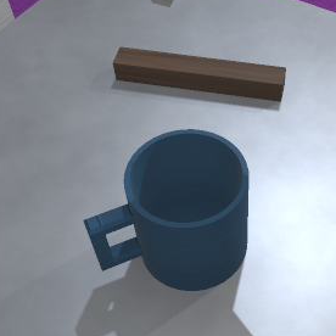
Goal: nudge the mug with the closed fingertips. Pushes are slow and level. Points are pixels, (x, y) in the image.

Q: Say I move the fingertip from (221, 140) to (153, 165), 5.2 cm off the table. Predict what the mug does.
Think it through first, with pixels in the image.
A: In the image, it goes mostly left.
The center of mass is at (182, 220). Projected to the push's height, it's at (180, 202).
The push's line passes above the center of mass.
Pushing left, above the center of mass, turns it counterclockwise.
Answer: It slides, and turns counterclockwise by about 35° (seen from above).
